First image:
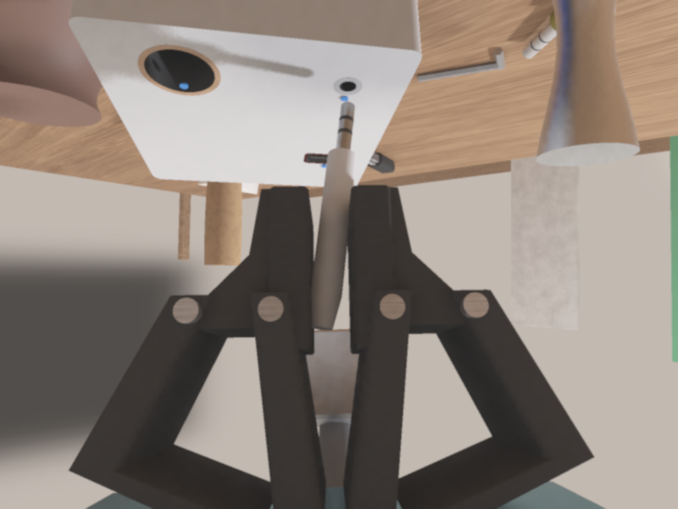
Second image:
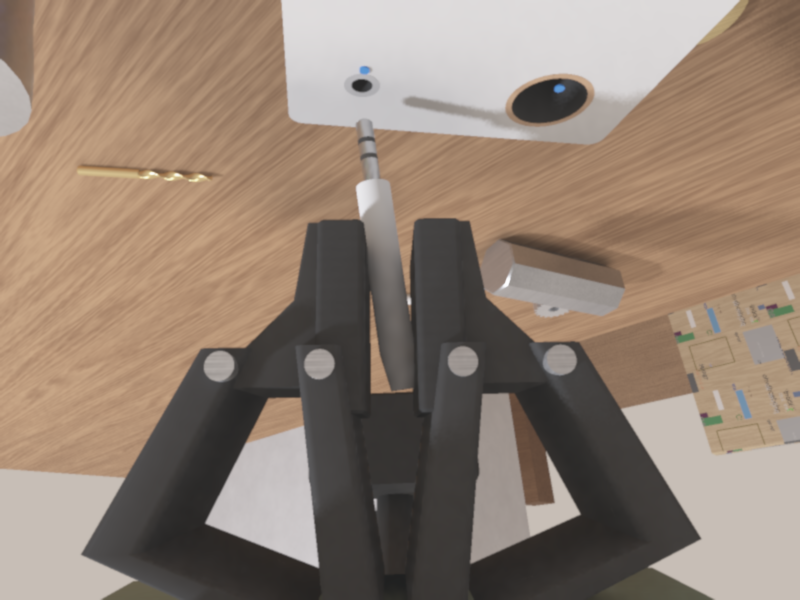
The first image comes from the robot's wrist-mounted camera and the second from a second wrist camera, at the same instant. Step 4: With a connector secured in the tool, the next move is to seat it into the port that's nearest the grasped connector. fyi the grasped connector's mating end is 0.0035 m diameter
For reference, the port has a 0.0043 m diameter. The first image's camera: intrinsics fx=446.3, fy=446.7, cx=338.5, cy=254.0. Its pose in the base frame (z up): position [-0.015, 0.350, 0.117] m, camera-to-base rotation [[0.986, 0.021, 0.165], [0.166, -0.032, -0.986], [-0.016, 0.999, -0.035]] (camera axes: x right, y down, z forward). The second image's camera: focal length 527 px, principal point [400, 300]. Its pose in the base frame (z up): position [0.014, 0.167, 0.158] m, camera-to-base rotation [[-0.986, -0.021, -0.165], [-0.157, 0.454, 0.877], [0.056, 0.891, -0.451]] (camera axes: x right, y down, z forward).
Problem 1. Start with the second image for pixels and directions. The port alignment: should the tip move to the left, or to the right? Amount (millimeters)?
0 mm
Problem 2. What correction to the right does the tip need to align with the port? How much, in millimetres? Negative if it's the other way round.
0
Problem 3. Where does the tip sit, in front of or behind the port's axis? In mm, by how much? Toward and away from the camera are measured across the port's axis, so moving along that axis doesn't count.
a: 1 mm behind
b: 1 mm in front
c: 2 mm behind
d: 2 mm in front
c
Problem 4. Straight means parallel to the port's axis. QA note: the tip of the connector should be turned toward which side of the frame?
Right
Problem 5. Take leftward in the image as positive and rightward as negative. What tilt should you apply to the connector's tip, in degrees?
-7.4°
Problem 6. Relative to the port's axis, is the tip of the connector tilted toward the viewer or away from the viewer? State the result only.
Toward
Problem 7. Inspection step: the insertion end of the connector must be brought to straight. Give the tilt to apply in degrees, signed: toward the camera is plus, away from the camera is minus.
-3.2°
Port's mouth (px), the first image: [347, 86]
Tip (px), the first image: [348, 104]
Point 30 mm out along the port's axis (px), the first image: [351, 199]
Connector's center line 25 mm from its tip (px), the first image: [337, 198]
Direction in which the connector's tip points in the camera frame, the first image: [0.10, -0.95, 0.31]
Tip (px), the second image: [363, 121]
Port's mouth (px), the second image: [362, 85]
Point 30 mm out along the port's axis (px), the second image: [362, 224]
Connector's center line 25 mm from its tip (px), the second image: [380, 239]
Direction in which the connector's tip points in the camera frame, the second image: [-0.15, -0.97, 0.18]
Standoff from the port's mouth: 7 mm
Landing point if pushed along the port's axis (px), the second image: [363, 92]
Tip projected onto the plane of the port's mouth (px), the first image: [347, 80]
